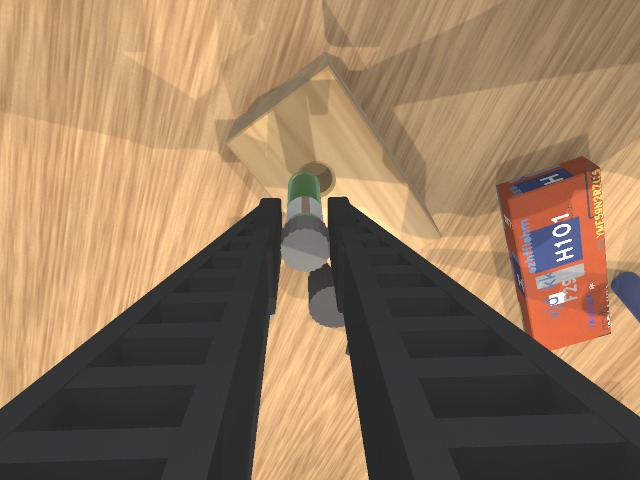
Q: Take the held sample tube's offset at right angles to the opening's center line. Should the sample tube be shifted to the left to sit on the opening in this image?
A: No
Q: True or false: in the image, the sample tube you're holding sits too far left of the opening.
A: True
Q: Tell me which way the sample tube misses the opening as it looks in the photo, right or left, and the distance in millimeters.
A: Left, 4.2 millimeters
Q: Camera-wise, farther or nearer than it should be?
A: Nearer
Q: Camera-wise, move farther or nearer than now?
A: Farther
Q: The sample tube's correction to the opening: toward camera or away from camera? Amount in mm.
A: Away from camera, 1.3 mm.
